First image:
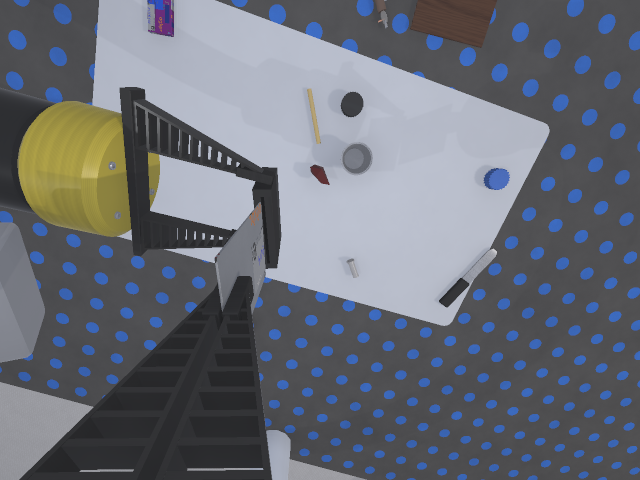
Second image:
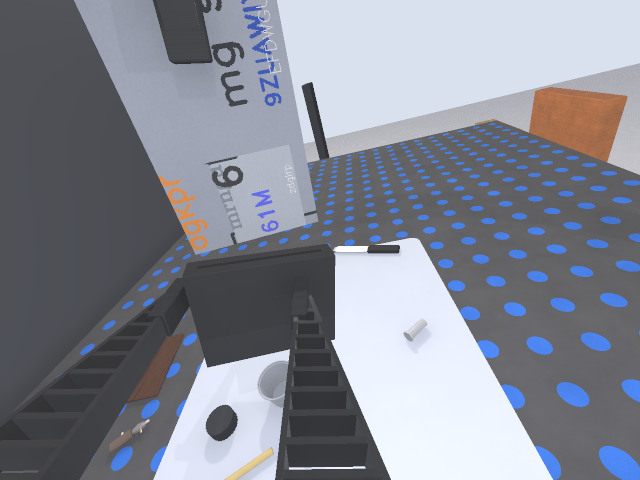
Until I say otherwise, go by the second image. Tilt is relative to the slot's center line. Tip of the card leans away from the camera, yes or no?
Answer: Yes
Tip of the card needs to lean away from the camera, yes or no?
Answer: No
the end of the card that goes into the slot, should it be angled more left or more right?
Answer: left
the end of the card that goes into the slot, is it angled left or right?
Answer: right
